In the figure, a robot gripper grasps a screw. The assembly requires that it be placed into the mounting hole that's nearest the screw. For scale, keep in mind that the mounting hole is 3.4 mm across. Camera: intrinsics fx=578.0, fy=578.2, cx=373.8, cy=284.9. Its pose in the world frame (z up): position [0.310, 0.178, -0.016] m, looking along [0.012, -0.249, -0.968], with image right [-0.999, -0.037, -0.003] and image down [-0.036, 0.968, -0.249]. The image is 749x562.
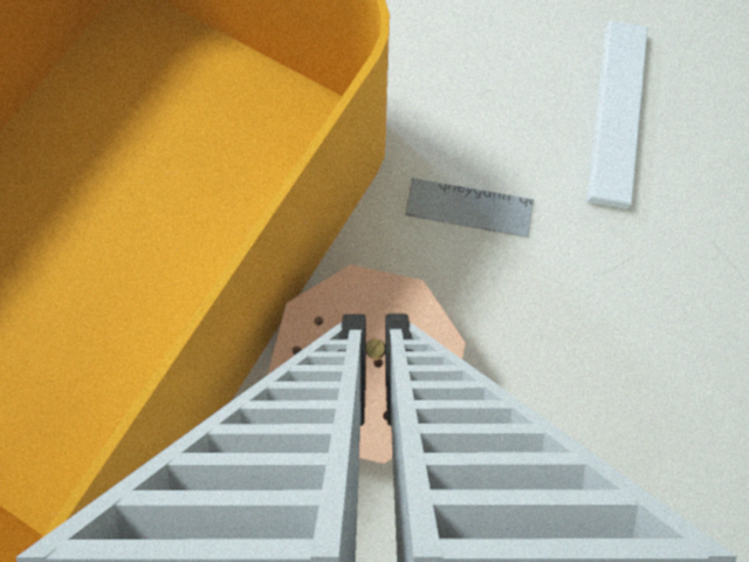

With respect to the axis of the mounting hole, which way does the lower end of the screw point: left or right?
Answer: right
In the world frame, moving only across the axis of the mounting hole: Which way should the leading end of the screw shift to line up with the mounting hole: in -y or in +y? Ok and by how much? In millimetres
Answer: +y, 0.6 mm
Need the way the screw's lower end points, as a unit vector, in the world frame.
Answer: [-0.05, 0.00, -1.00]
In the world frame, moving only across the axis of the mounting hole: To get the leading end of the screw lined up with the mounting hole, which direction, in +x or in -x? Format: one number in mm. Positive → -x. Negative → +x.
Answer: 0.1
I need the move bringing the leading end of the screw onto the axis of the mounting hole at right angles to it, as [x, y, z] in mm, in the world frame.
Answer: [-0.1, 0.6, 0.0]
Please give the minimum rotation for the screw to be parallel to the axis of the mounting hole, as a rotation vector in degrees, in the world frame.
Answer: [0, -3, 0]
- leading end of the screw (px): (378, 355)
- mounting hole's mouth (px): (378, 362)
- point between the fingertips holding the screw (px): (375, 347)
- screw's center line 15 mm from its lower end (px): (375, 349)
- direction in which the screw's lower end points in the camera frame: [0.06, 0.25, 0.97]
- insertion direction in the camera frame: [0.00, 0.25, 0.97]
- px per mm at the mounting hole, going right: 3.0
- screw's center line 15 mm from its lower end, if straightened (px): (378, 349)
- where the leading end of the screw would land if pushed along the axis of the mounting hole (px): (378, 361)
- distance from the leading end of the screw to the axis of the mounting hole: 0.6 mm
